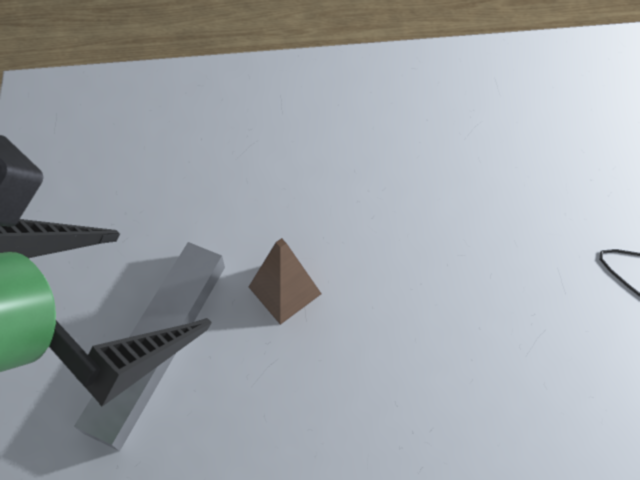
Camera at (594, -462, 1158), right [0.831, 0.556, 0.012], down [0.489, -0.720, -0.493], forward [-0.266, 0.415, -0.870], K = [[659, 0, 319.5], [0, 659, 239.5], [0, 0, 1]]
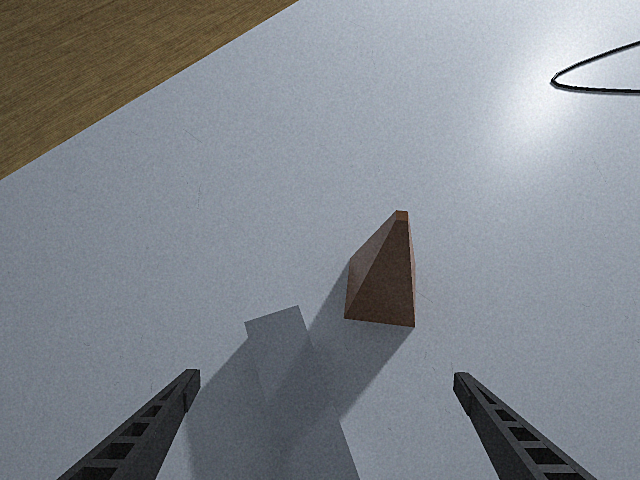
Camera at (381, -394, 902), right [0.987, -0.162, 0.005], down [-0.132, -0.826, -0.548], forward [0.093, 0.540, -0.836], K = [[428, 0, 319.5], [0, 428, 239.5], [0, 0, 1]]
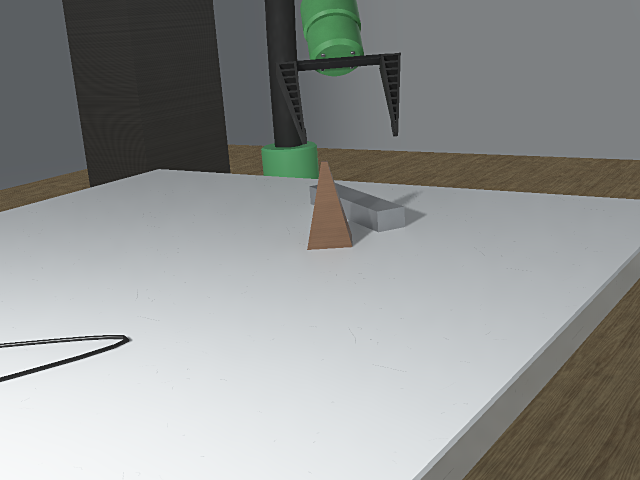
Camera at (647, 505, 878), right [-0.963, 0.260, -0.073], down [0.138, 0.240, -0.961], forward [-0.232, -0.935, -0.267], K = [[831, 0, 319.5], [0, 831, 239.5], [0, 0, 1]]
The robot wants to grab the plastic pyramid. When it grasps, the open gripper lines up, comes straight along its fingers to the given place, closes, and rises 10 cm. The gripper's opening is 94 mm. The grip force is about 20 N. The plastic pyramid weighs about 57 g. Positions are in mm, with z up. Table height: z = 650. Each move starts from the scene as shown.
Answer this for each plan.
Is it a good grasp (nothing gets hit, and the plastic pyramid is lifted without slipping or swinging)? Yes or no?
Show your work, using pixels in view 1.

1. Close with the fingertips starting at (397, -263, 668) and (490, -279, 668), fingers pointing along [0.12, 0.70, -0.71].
Open fingertips: (250, 242) and (330, 313)
Their height above the table: 18 mm
Way in: clear.
The fingers overlap it by 31 mm from their tips.
Width at the pads: 37 mm
Once gripped, the pads press on it about 15° from head-on.
Weight: about 57 g
Center of mass: (284, 278)
The pads can hold that.
Answer: Yes

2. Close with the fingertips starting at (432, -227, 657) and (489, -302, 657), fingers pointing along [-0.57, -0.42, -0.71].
Open fingertips: (308, 238) and (314, 339)
Their height above the table: 7 mm
Way in: clear.
The fingers overlap it by 8 mm from their tips.
They meet a corner or a slope.
That's too steep for friction to hold.
Answer: No

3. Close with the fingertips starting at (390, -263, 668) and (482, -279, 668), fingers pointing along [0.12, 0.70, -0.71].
Open fingertips: (243, 238) and (323, 308)
Their height above the table: 18 mm
Way in: clear.
The fingers overlap it by 30 mm from their tips.
Width at the pads: 36 mm
Once gripped, the pads press on it about 15° from head-on.
Weight: about 57 g
Center of mass: (284, 278)
The pads can hold that.
Answer: Yes
